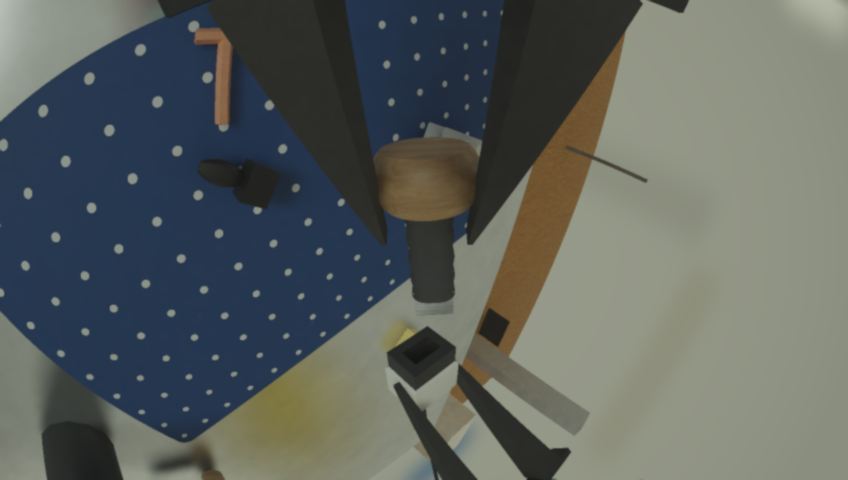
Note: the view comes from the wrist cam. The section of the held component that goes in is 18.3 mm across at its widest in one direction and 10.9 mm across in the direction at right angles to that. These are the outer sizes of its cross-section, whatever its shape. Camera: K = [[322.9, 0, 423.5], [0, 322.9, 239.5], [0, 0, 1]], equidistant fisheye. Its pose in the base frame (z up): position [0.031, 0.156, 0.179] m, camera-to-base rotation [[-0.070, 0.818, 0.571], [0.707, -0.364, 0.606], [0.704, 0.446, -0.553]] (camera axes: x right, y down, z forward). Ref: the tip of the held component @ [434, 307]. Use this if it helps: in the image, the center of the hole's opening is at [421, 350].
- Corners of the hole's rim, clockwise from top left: [401, 353], [427, 336], [441, 346], [415, 365]
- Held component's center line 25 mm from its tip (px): [432, 267]
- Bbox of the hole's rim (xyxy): [401, 336, 441, 365]
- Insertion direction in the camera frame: [0.01, 0.86, 0.51]
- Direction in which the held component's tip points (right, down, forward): [0.06, 0.86, 0.51]

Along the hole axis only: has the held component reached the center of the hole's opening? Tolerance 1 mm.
No
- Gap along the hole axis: 29.1 mm
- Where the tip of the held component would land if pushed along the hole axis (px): [433, 345]

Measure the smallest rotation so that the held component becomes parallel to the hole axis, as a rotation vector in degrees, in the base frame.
[0, 2, -3]

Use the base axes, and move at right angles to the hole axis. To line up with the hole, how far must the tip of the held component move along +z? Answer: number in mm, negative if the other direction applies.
-2.6

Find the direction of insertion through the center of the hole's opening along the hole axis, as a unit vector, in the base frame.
[0.99, 0.00, 0.11]

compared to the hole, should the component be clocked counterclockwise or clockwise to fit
counterclockwise

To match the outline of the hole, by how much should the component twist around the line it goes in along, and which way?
Anticlockwise, 42.9°.

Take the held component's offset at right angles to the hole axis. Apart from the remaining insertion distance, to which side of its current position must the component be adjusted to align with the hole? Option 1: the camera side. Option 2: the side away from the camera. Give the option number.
1

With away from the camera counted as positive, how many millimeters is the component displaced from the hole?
3.2 mm

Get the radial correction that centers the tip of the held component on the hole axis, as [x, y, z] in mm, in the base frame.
[0.3, -7.0, -2.6]

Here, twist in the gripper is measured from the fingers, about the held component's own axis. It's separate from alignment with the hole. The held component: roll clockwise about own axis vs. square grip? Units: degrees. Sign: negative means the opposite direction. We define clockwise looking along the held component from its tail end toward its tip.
0.0

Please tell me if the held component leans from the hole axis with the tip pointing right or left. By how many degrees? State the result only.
3.0° right

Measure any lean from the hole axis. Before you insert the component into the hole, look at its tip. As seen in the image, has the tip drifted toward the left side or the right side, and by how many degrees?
The right side, 3.0 degrees
